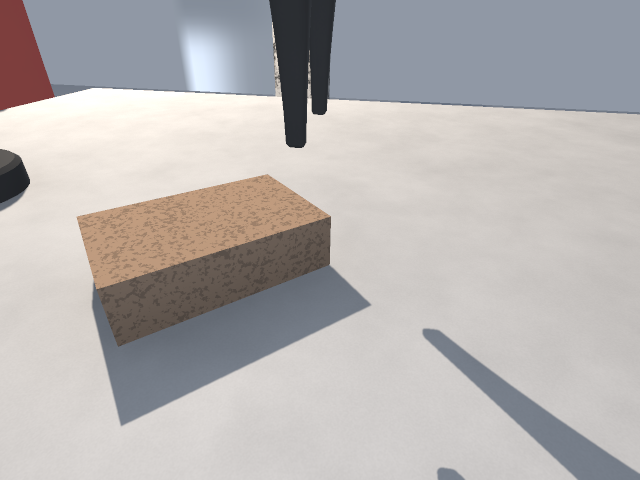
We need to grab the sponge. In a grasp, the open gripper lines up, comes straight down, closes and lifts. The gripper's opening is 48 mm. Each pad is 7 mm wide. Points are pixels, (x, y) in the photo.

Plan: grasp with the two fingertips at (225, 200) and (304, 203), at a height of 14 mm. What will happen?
It slips out as the fingers close.
